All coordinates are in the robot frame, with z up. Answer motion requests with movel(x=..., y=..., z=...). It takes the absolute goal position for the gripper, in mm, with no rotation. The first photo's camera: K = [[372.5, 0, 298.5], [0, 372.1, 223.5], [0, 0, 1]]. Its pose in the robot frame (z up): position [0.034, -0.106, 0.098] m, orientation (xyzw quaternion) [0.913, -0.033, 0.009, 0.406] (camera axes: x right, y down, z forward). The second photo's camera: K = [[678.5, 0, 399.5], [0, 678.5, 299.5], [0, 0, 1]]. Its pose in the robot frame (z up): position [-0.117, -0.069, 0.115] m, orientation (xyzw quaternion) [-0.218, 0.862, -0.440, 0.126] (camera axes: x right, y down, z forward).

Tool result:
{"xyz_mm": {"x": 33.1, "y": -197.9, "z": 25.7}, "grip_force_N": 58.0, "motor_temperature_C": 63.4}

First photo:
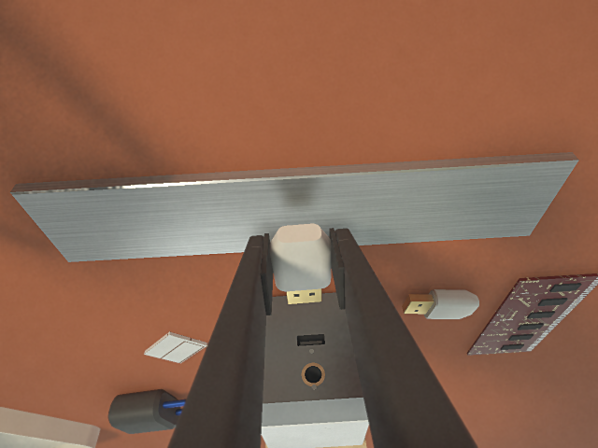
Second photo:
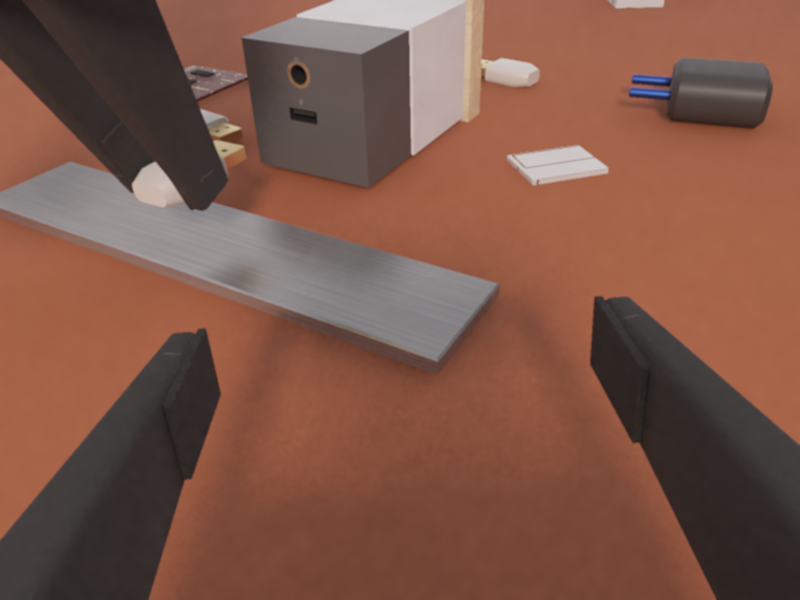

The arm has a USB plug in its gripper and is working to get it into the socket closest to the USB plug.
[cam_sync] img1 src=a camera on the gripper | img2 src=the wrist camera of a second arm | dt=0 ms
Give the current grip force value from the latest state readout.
58.0 N
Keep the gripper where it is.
movel(x=33.1, y=-197.9, z=25.7)
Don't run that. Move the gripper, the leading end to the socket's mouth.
movel(x=34.3, y=-238.6, z=23.0)
